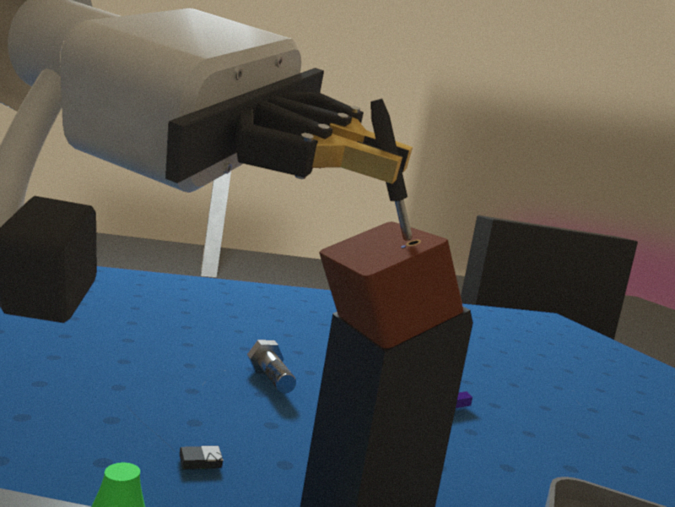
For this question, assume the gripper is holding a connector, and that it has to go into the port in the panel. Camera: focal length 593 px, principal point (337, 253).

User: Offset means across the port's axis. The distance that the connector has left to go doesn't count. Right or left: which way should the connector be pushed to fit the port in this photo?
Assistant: It should be pushed to the right.
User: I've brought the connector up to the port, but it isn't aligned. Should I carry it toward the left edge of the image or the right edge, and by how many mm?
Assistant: The right edge, 1.9 mm
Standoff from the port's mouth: 2.1 mm
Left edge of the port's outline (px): (408, 244)
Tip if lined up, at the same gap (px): (412, 238)
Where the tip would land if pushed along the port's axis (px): (409, 244)
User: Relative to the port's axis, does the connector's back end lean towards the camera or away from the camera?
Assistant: Away
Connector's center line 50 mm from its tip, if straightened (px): (379, 122)
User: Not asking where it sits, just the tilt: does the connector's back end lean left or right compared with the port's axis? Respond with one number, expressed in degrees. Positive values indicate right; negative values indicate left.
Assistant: 1.0
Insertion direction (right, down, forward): [0.27, 0.91, 0.33]
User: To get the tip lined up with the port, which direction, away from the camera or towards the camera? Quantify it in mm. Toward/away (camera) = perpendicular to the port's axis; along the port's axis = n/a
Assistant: Away, 0.3 mm
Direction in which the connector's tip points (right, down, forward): [0.25, 0.93, 0.28]
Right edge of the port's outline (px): (418, 241)
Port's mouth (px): (413, 242)
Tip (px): (408, 239)
